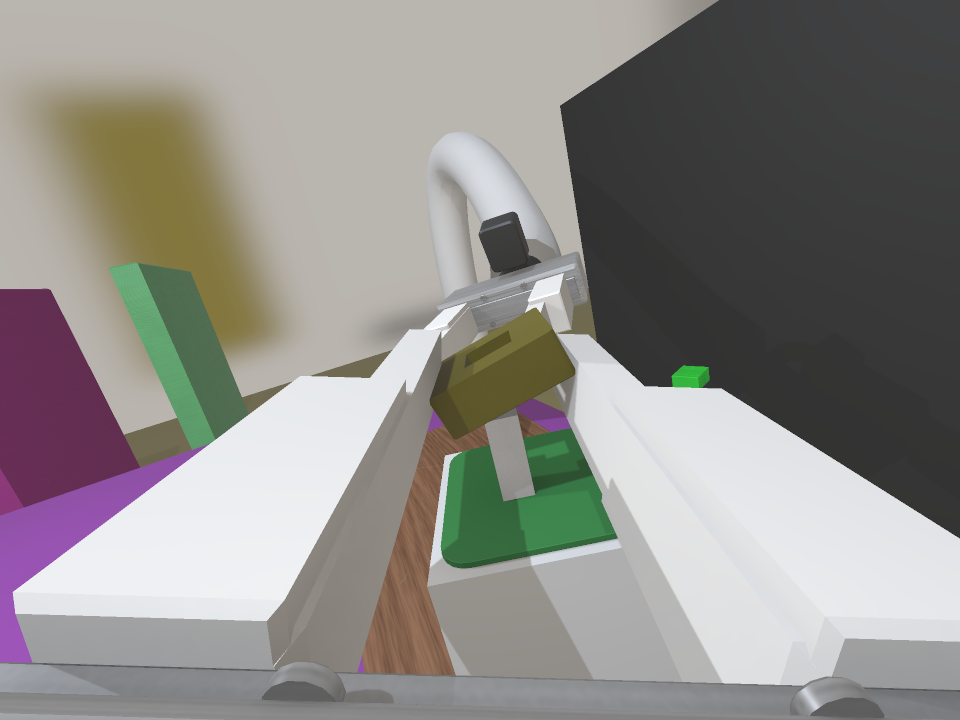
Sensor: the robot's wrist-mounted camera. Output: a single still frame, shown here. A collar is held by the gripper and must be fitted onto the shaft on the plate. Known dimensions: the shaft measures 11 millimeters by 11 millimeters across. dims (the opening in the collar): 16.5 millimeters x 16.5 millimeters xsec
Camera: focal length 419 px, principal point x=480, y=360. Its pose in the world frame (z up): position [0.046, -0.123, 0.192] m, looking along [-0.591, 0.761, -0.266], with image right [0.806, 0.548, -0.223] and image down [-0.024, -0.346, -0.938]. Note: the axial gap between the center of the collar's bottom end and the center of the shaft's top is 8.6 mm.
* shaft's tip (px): x=499, y=412
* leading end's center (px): x=509, y=385
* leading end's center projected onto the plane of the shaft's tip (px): x=515, y=409
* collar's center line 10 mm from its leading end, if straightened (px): x=503, y=356
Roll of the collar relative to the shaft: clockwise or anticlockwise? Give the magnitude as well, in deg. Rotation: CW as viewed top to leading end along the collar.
clockwise, 1°
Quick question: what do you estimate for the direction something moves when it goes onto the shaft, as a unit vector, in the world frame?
[0.00, 0.00, -1.00]
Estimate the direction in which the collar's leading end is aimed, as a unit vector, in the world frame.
[0.26, 0.17, -0.95]
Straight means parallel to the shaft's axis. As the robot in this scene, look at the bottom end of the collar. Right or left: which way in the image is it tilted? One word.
right
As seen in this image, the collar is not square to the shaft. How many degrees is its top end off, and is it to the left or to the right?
18 degrees, to the left
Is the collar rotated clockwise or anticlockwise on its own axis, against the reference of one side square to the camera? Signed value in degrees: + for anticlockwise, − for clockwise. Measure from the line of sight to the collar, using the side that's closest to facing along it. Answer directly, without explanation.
-7
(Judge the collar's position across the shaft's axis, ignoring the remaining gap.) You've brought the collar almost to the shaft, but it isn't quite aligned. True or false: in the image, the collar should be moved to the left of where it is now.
True
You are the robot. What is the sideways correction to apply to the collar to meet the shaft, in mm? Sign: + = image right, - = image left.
-5.2 mm
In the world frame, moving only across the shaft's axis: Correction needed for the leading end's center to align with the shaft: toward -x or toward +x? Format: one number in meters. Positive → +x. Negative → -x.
-0.0044
